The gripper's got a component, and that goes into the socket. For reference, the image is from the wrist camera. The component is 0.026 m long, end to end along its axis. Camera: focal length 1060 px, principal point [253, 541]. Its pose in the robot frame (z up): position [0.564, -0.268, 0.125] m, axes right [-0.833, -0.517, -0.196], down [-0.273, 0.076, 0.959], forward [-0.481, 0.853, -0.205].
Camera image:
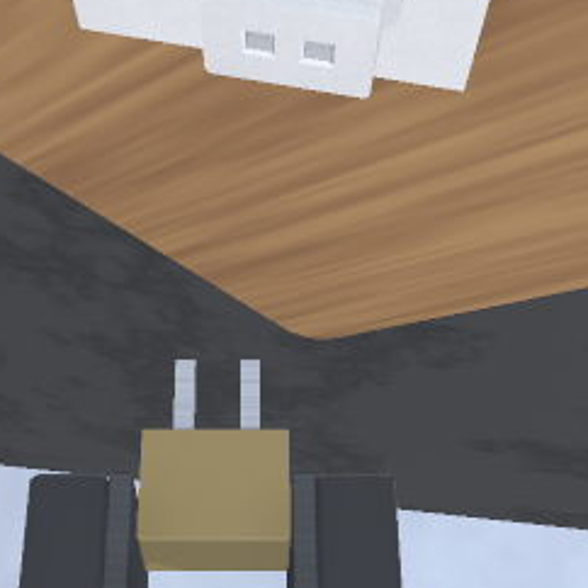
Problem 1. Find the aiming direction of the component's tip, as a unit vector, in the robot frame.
[0.04, 0.29, -0.96]

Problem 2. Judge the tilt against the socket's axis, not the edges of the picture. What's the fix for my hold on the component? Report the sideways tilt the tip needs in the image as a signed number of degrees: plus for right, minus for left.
9°

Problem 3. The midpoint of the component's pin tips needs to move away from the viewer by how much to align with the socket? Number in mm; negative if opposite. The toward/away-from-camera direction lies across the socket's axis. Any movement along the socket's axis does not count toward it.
0

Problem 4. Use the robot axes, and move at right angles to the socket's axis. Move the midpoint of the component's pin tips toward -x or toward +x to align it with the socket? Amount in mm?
0 mm

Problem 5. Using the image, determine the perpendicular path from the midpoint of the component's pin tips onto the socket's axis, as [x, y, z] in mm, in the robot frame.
[0.1, -0.2, 0.0]

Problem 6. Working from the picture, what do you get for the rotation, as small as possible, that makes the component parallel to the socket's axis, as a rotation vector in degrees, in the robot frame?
[-17, 2, 0]

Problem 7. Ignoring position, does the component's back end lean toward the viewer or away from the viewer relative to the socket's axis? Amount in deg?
Toward, 14 degrees

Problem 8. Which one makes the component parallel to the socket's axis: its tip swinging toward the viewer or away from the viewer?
Toward

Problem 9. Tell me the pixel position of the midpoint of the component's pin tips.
[218, 364]

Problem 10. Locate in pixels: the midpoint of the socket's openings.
[287, 49]

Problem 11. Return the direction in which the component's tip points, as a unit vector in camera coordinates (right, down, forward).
[0.00, -0.91, 0.43]

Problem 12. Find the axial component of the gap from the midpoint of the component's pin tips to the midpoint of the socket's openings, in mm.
45 mm

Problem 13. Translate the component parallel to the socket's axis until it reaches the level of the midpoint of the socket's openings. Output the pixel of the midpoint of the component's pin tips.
[287, 50]
